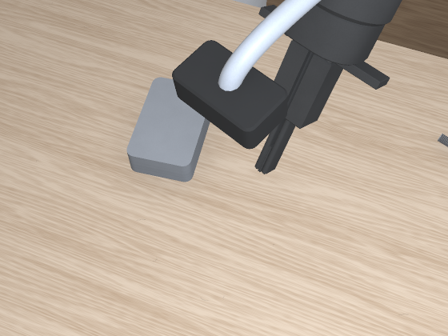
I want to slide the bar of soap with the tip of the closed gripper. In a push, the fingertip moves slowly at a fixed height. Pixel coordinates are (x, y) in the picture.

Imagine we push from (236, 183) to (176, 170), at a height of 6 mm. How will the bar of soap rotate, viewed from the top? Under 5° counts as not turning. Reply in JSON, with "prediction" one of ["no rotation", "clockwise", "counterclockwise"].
{"prediction": "clockwise"}
